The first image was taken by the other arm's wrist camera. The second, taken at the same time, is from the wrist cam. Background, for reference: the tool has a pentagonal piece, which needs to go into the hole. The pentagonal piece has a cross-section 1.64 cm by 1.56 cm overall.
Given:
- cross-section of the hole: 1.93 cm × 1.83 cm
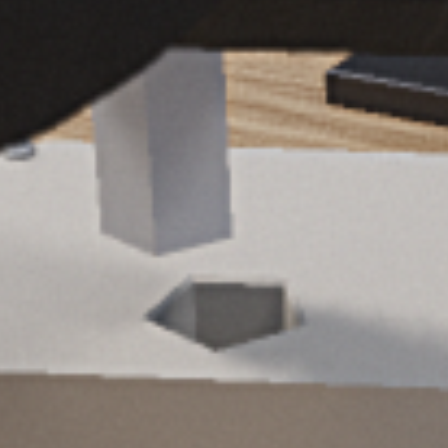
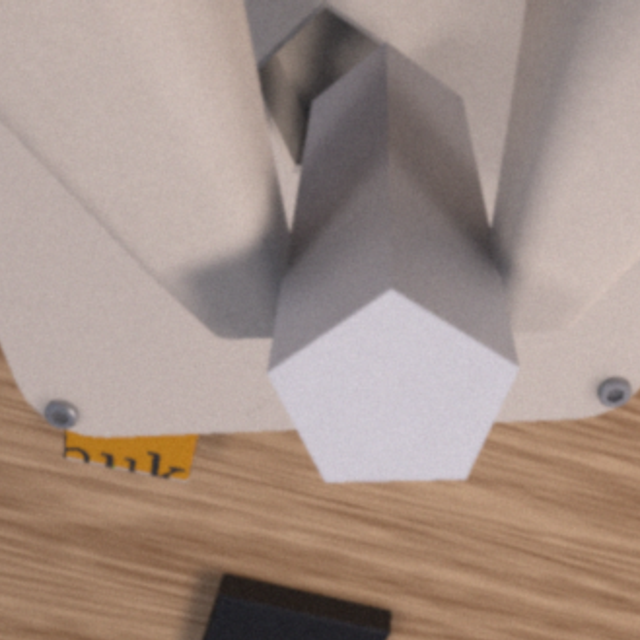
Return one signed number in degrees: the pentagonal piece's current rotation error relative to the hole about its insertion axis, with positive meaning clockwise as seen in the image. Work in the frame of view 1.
2

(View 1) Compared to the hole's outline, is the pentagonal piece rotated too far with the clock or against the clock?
with

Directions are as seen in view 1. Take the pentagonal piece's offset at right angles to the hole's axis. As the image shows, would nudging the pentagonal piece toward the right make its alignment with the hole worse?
No

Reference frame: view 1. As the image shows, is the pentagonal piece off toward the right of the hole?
No
